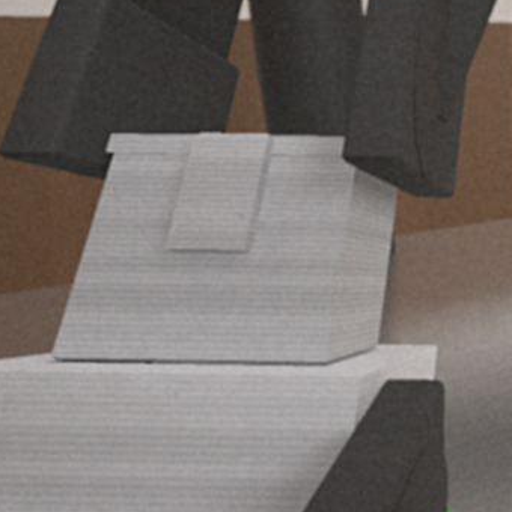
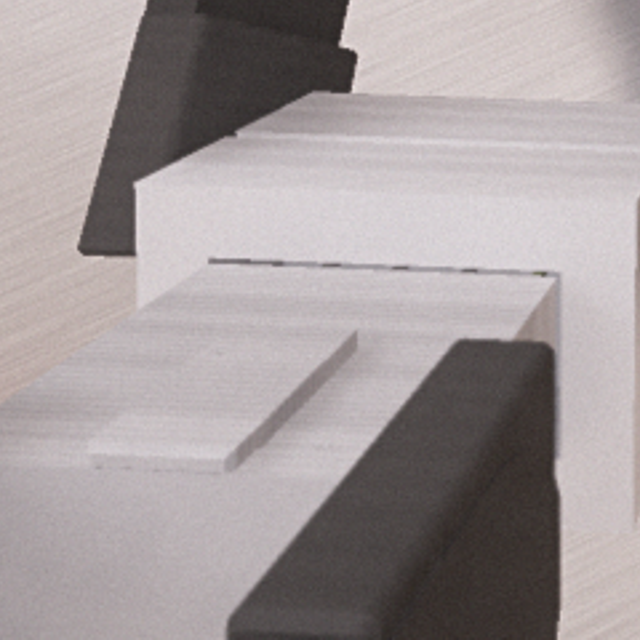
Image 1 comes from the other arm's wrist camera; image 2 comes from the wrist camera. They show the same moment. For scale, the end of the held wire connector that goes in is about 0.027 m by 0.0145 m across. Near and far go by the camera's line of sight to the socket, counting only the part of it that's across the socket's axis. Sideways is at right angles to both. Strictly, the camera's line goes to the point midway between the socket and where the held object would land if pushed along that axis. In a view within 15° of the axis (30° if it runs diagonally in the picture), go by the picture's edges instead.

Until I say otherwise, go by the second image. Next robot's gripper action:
It's lined up and straight, so push it straight in.
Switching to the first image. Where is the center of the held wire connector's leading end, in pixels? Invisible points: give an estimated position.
(231, 353)
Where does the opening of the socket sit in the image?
(231, 355)
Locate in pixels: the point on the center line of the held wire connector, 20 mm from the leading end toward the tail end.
(269, 172)
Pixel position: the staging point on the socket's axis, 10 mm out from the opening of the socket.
(251, 259)
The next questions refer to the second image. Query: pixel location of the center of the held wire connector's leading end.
(383, 360)
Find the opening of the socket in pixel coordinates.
(384, 359)
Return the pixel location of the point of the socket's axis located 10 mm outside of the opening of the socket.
(305, 445)
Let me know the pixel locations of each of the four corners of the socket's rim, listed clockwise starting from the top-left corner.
(208, 257), (561, 271), (560, 460), (211, 444)
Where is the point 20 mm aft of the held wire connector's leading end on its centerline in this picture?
(196, 564)
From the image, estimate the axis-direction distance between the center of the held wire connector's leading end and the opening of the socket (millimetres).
0.1 mm
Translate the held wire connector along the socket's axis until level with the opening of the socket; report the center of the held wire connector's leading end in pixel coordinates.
(384, 359)
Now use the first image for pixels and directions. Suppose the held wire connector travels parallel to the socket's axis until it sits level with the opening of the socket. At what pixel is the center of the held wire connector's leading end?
(231, 355)
